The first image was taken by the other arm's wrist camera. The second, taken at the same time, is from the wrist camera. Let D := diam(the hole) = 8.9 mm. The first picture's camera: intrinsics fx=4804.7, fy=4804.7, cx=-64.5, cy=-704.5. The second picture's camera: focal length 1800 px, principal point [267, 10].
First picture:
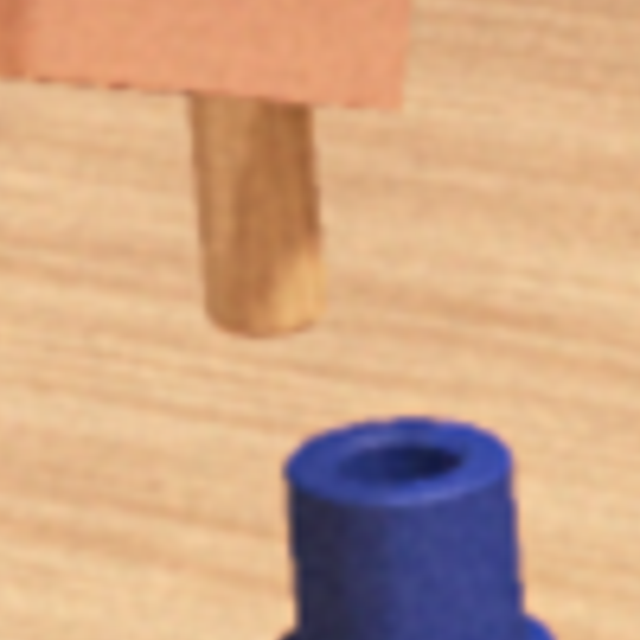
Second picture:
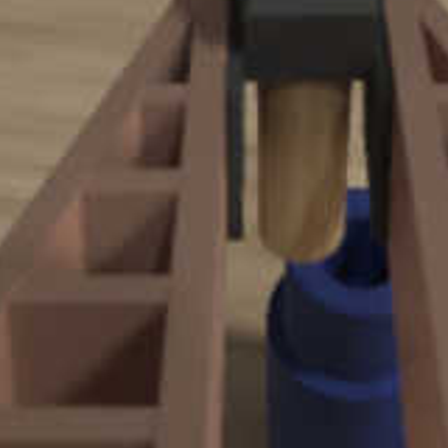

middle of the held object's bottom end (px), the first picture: [267, 320]
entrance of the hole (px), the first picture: [397, 456]
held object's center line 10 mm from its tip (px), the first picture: [256, 182]
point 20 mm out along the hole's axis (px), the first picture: [375, 181]
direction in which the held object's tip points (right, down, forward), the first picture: [0.09, 0.99, 0.12]
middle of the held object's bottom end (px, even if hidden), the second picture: [300, 230]
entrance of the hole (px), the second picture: [361, 248]
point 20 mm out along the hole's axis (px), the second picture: [369, 135]
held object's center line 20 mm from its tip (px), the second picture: [304, 107]
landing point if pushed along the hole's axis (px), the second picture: [299, 289]
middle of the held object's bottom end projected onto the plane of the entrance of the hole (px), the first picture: [280, 471]
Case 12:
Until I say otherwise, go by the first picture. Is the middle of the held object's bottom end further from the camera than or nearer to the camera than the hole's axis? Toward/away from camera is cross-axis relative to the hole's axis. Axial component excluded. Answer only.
nearer
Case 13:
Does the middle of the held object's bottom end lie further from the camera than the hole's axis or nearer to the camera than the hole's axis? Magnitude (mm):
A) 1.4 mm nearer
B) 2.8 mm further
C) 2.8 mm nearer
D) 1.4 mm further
A
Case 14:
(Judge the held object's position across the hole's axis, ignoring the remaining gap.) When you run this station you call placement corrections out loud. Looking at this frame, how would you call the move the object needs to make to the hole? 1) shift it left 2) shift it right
2
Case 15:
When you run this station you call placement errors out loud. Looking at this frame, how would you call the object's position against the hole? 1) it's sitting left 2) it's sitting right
1
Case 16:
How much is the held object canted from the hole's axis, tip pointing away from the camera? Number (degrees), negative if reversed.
0.0
